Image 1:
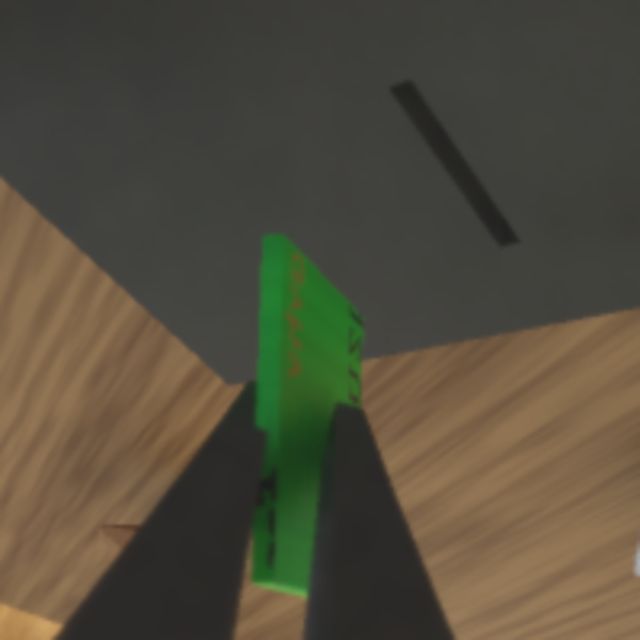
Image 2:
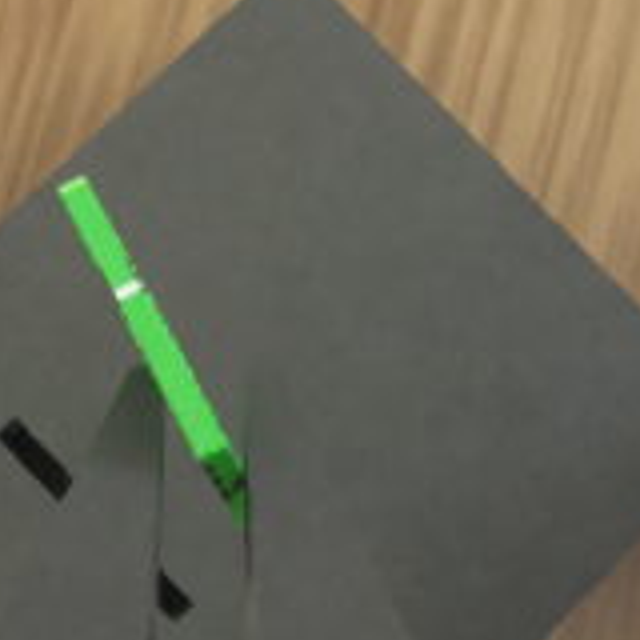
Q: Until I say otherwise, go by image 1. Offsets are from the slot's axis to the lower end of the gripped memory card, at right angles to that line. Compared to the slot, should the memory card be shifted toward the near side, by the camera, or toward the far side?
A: Toward the near side, 4.9 mm.

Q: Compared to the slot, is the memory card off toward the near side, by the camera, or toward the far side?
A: Toward the far side, 4.9 mm.

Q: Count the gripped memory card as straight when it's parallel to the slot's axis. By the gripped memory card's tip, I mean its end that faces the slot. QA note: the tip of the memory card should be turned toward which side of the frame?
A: Right

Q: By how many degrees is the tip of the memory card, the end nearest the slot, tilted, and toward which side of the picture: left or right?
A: 13° to the left

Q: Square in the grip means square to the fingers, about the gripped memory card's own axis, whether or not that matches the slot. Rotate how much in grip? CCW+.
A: -27°

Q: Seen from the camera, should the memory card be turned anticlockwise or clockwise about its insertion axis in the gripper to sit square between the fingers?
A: Clockwise

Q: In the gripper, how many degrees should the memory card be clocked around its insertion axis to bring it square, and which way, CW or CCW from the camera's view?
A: 27° CW

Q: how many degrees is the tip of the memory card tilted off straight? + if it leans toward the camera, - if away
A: +16°

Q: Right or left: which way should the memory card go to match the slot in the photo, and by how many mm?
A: Right, 11.3 mm

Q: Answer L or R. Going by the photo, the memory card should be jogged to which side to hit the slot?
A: R

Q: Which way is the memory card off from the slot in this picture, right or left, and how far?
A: Left, 11.3 mm

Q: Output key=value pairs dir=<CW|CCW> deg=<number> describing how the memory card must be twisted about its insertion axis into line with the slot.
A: dir=CCW deg=17

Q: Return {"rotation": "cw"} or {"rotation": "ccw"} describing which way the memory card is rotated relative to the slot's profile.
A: {"rotation": "cw"}
